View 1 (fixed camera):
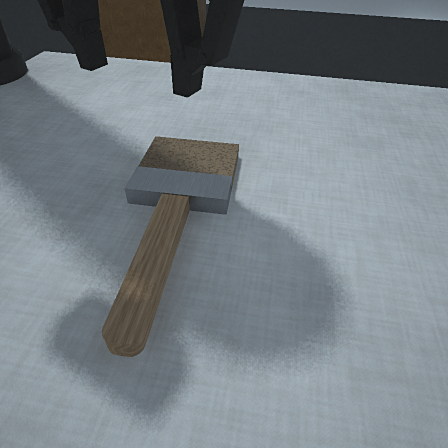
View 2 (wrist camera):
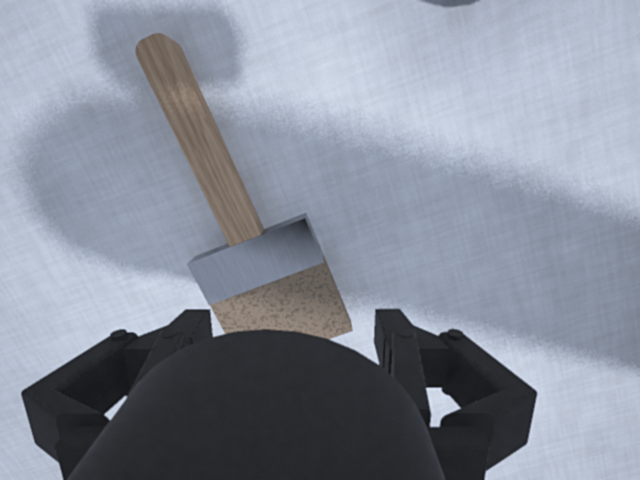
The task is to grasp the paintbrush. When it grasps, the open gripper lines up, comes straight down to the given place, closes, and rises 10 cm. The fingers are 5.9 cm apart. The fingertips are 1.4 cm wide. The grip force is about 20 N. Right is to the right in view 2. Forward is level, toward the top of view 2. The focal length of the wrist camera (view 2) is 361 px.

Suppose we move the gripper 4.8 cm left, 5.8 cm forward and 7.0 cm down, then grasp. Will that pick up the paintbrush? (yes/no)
yes

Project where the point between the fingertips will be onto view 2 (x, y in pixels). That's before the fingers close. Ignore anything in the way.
(205, 153)

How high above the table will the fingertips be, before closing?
0.7 cm

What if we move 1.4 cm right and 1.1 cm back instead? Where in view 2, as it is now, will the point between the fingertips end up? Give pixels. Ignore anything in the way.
(330, 351)
